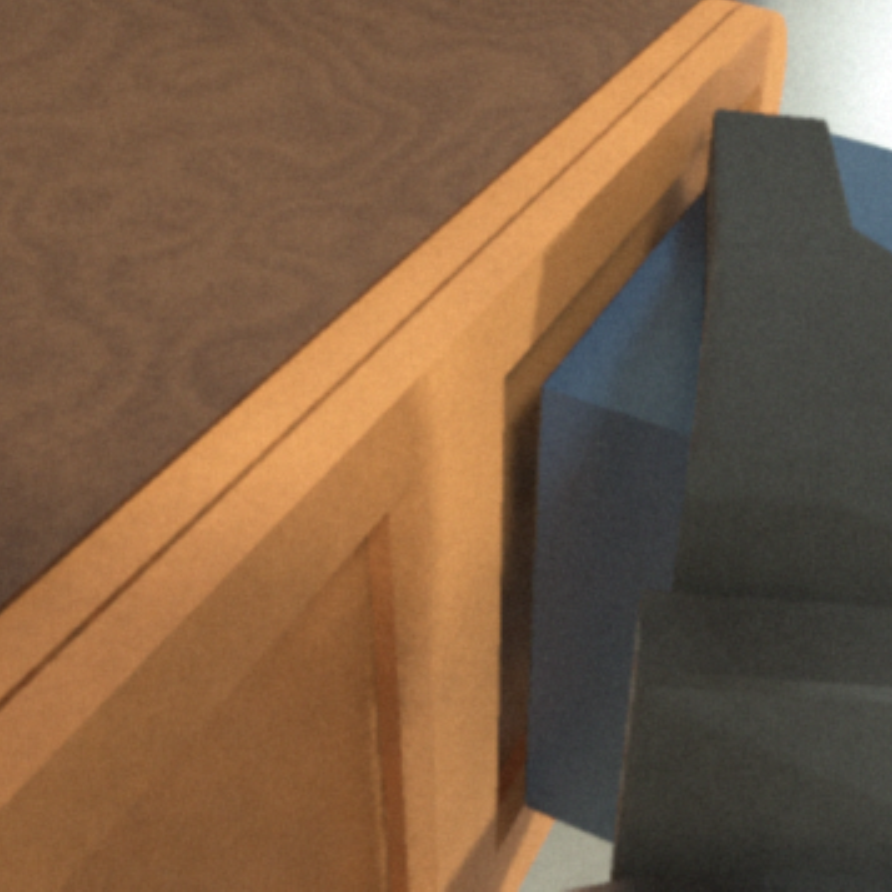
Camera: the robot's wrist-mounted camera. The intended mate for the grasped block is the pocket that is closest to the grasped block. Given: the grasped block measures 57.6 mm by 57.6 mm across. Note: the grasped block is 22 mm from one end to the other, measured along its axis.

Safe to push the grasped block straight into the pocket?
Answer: Yes. It's lined up and straight, so guide it straight in.
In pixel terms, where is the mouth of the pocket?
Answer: x=637, y=444
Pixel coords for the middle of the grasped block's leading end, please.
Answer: x=647, y=442
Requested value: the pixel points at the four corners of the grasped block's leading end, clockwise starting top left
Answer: x=761, y=114, x=709, y=475, x=521, y=805, x=537, y=384
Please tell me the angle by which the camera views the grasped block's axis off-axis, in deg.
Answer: 76°
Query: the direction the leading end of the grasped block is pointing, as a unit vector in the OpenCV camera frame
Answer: [-0.93, -0.28, 0.23]
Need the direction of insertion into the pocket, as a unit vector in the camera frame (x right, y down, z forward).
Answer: [-0.93, -0.28, 0.23]
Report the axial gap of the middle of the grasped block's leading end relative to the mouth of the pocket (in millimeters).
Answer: 1.3 mm
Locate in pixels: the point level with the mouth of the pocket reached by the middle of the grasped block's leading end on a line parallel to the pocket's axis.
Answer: x=637, y=439
